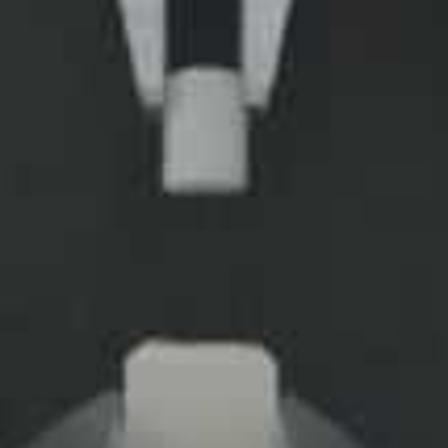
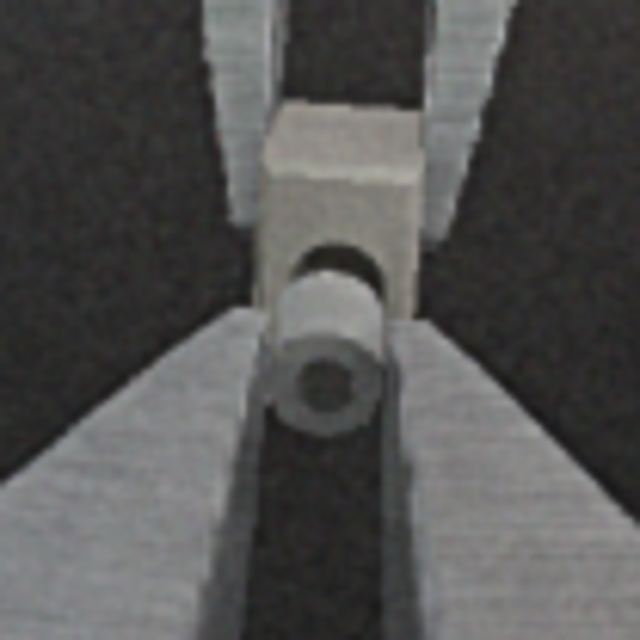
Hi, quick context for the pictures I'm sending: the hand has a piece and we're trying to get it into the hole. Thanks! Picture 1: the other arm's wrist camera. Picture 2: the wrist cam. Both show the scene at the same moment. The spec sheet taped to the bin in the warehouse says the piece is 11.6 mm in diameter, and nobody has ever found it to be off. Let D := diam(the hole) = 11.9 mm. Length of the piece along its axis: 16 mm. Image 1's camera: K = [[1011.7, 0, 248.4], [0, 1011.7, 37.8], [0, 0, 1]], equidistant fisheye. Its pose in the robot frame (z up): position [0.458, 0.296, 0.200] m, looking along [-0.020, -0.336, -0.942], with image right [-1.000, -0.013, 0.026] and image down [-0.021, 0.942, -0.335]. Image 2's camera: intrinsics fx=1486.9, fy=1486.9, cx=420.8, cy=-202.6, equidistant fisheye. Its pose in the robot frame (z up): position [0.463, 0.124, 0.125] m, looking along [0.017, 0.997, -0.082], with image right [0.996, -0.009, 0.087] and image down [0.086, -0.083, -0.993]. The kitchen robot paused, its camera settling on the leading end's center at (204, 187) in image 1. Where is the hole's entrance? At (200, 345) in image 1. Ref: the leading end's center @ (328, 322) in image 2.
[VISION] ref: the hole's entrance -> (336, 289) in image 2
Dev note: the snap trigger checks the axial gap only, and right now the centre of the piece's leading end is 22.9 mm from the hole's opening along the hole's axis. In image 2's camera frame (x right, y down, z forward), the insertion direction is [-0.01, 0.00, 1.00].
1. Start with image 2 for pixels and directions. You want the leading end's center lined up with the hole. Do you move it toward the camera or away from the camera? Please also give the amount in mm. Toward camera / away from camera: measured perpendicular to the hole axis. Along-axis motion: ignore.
away, 4.2 mm
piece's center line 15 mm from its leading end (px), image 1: (204, 86)
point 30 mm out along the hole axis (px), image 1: (206, 143)
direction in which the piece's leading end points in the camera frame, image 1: [0.01, 0.96, -0.29]
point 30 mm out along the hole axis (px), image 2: (322, 384)
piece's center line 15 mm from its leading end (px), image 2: (325, 380)
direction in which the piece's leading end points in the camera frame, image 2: [-0.04, -0.04, 1.00]
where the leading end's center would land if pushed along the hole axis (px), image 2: (338, 257)
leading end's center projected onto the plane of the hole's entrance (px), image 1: (199, 346)
